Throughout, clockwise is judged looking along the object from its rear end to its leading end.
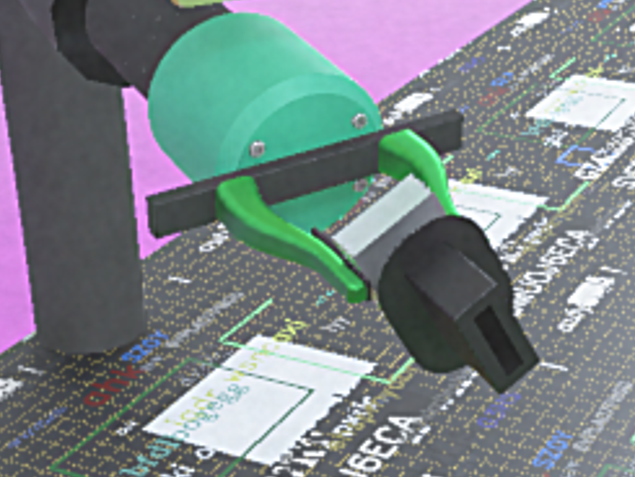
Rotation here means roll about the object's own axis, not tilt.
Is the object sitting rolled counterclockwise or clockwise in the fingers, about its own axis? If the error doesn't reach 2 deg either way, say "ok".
Clockwise
